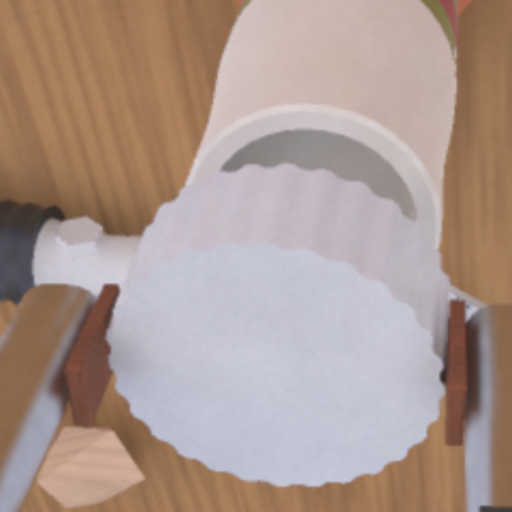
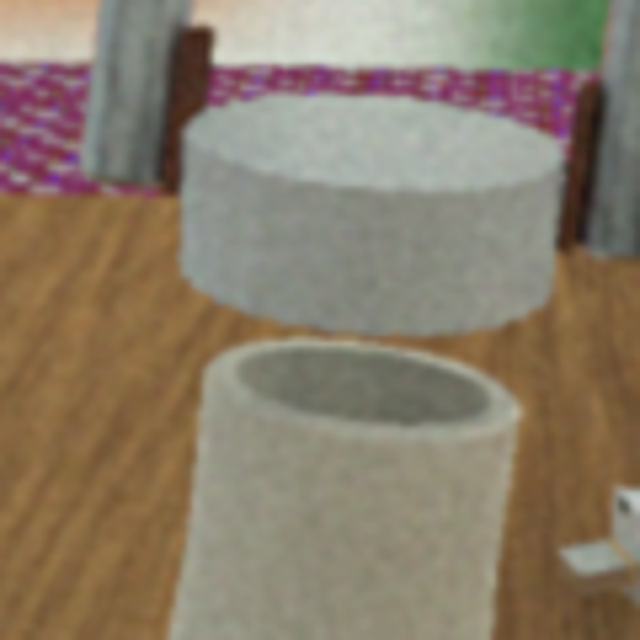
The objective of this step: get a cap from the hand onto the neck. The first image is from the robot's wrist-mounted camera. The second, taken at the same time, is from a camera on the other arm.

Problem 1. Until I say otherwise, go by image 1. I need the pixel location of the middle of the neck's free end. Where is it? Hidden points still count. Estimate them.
[311, 225]

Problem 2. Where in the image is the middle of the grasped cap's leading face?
[293, 295]

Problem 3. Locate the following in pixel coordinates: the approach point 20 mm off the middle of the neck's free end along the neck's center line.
[297, 296]

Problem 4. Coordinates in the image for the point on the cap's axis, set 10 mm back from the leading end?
[282, 340]

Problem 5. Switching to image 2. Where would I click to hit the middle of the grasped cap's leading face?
[366, 269]

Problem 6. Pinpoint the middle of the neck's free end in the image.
[363, 382]

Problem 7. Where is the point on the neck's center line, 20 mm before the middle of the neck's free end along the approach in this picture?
[382, 235]

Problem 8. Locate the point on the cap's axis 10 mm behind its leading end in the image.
[371, 194]

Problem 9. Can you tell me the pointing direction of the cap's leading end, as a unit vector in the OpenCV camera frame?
[-0.08, 0.95, 0.31]

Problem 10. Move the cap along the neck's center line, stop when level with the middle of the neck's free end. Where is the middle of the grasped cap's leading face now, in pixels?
[351, 386]

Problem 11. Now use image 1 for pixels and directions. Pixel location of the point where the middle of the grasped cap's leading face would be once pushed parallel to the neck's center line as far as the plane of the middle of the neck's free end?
[304, 239]

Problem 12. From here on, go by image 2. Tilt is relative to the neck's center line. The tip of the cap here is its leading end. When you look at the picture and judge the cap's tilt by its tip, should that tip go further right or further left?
The tip should go further left.

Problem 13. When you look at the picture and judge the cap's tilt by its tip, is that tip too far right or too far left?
The tip is too far right.

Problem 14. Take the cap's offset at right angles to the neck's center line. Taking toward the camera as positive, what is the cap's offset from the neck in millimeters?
2 mm

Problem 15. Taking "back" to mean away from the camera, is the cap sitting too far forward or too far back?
too far forward

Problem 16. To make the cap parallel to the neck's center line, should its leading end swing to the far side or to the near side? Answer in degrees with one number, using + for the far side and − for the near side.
-6

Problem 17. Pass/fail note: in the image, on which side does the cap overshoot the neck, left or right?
Left

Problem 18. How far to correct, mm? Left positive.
-2 mm
